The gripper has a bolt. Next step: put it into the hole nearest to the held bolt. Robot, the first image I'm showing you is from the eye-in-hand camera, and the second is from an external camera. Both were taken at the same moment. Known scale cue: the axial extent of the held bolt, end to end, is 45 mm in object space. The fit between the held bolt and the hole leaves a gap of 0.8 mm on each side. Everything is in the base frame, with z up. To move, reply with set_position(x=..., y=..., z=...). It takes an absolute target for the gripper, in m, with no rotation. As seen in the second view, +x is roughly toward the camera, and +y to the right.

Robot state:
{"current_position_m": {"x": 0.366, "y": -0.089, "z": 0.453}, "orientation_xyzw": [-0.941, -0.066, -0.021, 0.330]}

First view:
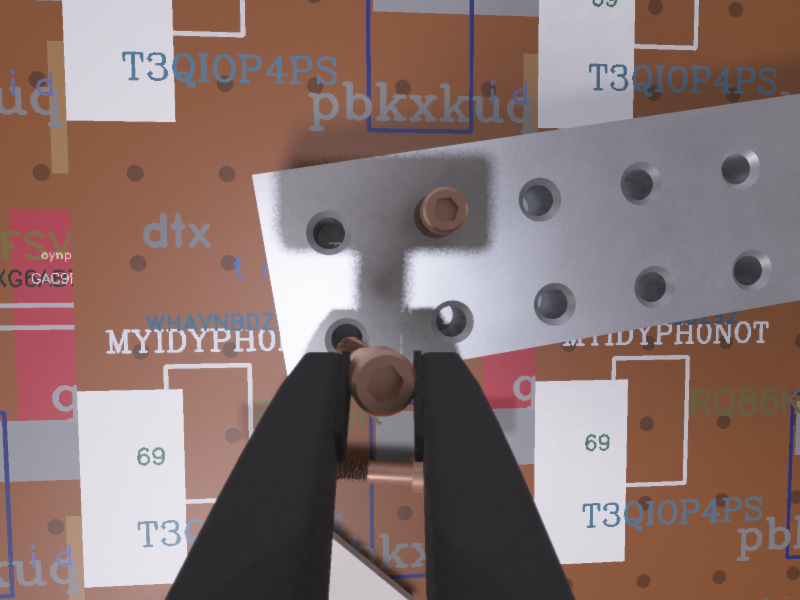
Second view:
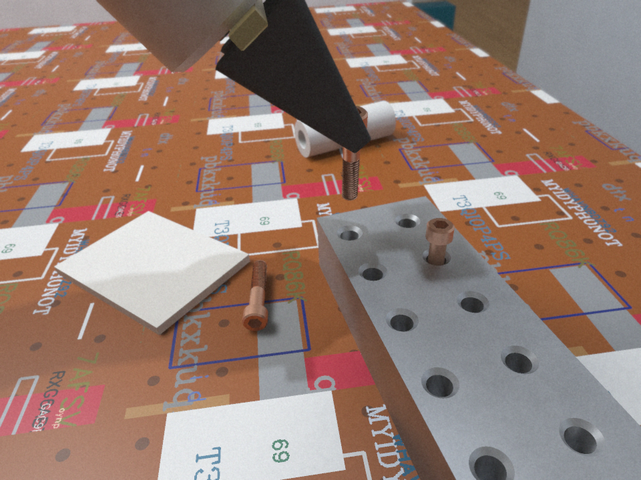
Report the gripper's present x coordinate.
0.366 m

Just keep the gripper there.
set_position(x=0.366, y=-0.089, z=0.453)

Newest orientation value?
[-0.941, -0.066, -0.021, 0.330]

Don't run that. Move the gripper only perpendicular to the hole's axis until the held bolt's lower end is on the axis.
set_position(x=0.365, y=-0.089, z=0.453)
